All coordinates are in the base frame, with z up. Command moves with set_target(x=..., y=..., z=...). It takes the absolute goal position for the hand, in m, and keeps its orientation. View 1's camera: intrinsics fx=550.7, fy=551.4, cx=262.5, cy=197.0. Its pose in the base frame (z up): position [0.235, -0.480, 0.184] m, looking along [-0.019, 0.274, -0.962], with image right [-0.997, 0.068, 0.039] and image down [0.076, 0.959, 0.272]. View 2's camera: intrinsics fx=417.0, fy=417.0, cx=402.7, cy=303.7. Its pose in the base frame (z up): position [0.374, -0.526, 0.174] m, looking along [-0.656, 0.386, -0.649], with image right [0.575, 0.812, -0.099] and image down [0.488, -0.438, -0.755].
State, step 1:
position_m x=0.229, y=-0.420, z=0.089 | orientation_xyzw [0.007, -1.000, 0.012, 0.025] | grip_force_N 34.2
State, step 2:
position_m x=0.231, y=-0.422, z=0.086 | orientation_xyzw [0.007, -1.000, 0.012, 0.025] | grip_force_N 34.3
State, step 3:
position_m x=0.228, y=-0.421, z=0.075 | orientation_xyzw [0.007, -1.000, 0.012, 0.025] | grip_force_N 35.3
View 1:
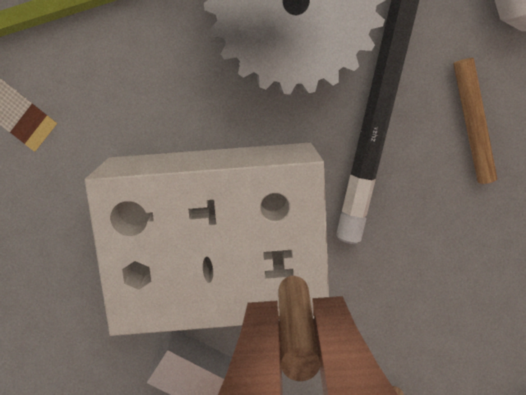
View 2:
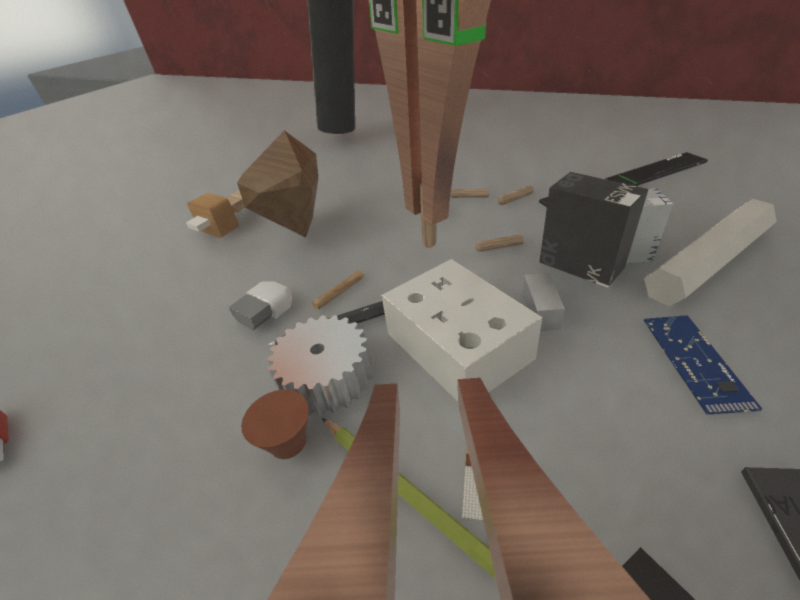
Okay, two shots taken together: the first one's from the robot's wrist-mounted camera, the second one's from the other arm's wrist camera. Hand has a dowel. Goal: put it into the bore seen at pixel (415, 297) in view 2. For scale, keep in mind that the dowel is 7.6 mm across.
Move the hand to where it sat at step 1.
set_target(x=0.229, y=-0.420, z=0.089)
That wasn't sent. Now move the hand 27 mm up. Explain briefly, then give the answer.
Now at x=0.228, y=-0.421, z=0.075
Move by x=0.000, y=0.000, z=0.027
x: 0.228 + 0.000 = 0.228
y: -0.421 + 0.000 = -0.421
z: 0.075 + 0.027 = 0.102
Final answer: set_target(x=0.228, y=-0.421, z=0.102)
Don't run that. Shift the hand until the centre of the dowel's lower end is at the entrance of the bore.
set_target(x=0.230, y=-0.434, z=0.049)
